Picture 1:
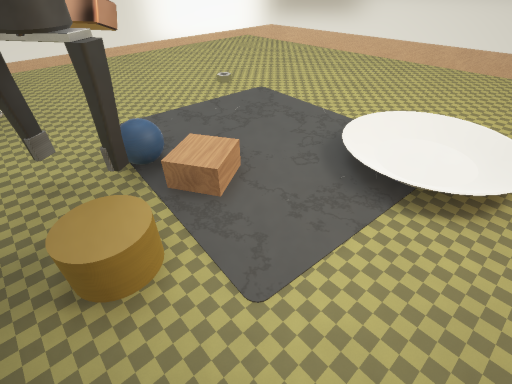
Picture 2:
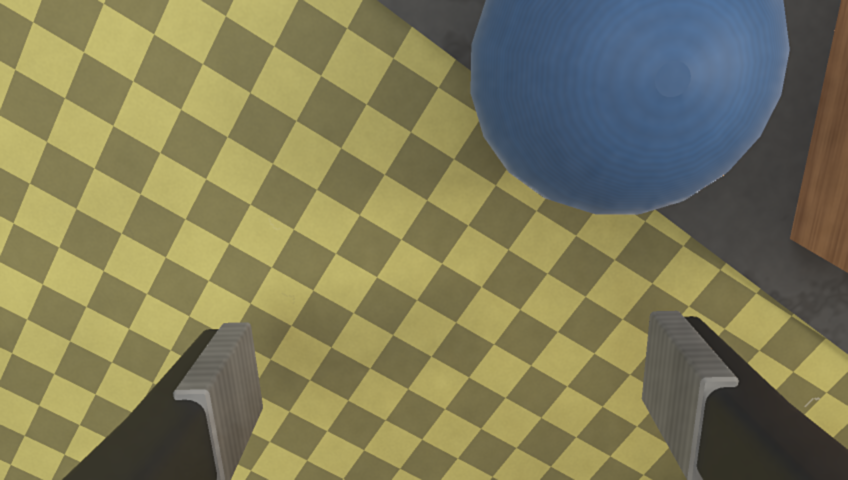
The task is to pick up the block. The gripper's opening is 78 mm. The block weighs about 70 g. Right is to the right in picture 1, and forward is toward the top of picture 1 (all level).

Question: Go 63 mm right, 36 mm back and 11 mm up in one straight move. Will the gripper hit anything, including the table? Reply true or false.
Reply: false
